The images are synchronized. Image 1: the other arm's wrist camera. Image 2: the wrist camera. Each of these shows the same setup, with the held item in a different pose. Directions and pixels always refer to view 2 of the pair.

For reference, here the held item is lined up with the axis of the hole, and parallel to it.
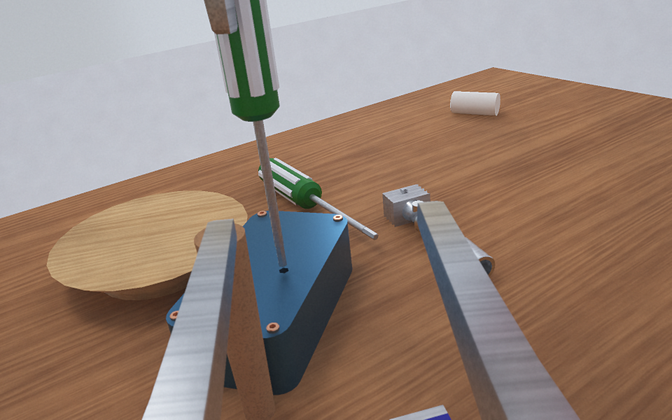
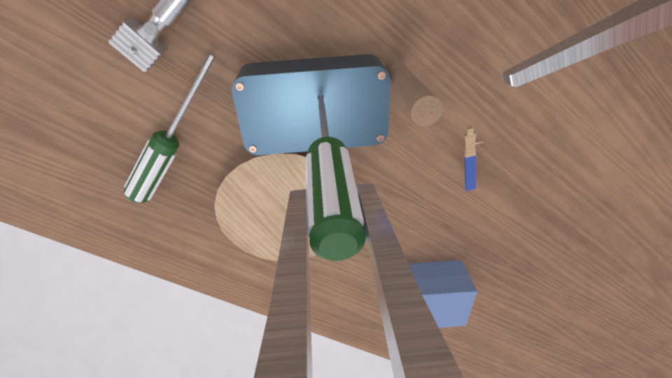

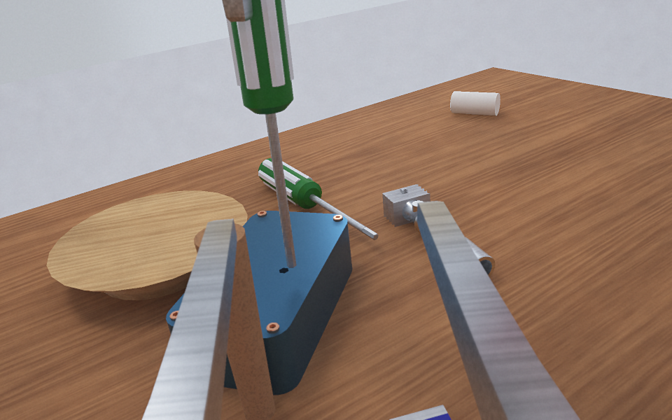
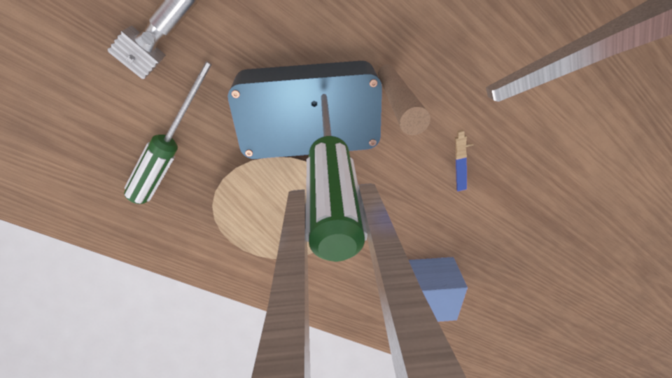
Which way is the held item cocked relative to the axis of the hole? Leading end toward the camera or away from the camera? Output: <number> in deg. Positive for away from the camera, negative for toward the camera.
+0.7

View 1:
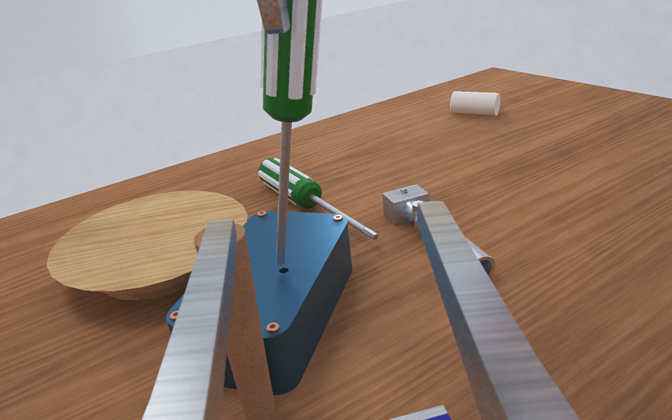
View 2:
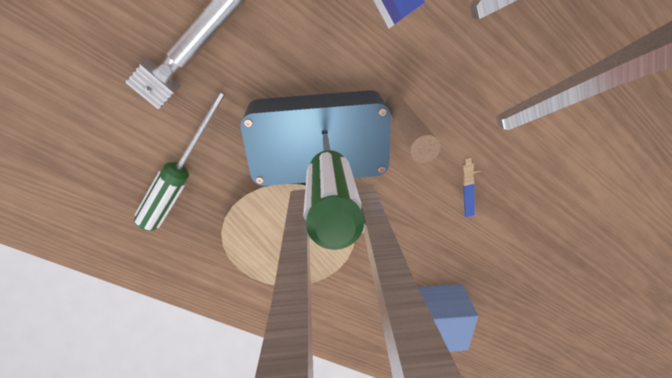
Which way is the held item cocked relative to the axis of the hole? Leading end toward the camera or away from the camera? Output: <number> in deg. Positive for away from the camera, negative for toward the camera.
+11.2
